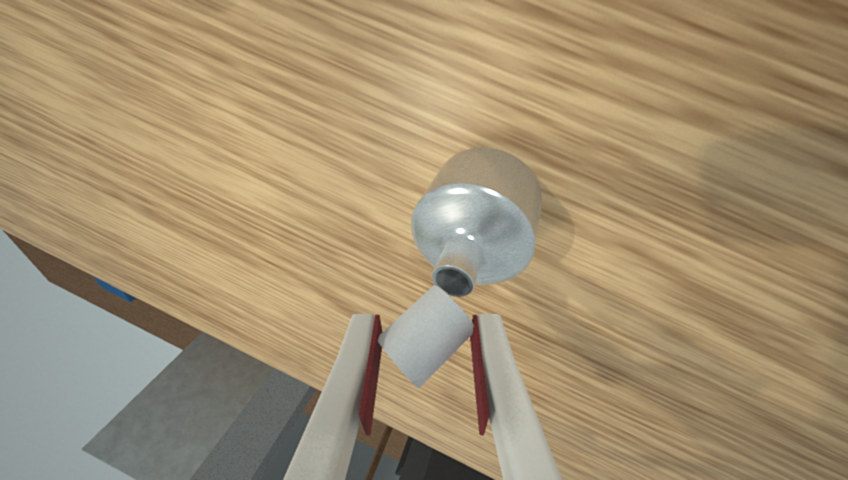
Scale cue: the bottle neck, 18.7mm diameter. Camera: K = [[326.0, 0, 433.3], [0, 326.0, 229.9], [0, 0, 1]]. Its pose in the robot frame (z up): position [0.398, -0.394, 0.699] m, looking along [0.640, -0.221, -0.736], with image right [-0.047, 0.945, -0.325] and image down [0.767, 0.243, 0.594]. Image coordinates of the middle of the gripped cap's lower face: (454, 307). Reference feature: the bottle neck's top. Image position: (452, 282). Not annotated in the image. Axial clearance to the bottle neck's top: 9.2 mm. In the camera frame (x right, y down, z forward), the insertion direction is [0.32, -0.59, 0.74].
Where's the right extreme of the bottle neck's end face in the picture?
(472, 290)
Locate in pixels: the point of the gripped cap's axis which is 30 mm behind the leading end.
(398, 361)
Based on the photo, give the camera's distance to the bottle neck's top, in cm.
14.0 cm
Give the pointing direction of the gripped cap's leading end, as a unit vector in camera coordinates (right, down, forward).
[0.73, -0.63, 0.26]
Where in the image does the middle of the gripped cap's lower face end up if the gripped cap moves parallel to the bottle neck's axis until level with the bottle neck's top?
(460, 291)
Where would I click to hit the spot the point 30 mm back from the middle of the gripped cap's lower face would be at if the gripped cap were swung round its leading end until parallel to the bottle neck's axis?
(429, 375)
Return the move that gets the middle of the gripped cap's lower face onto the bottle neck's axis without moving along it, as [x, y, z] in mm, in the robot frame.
[-4.2, -4.0, 0.0]
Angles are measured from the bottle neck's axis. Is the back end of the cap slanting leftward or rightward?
It slants leftward.
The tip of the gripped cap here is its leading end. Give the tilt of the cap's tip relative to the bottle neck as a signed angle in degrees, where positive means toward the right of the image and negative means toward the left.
+25.0°
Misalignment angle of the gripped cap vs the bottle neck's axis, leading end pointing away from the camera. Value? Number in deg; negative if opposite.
-27.6
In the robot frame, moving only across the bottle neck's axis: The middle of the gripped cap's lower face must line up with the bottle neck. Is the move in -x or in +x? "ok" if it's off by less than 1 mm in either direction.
-x
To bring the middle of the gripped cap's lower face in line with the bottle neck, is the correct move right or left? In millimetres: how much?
Left, 4.5 mm
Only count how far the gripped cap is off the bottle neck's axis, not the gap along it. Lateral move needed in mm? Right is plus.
-4.5 mm
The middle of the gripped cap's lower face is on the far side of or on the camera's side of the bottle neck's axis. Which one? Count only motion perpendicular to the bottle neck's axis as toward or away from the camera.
Far side
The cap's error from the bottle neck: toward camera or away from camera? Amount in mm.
Away from camera, 3.6 mm.
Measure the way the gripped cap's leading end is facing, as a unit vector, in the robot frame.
[-0.35, 0.48, -0.80]
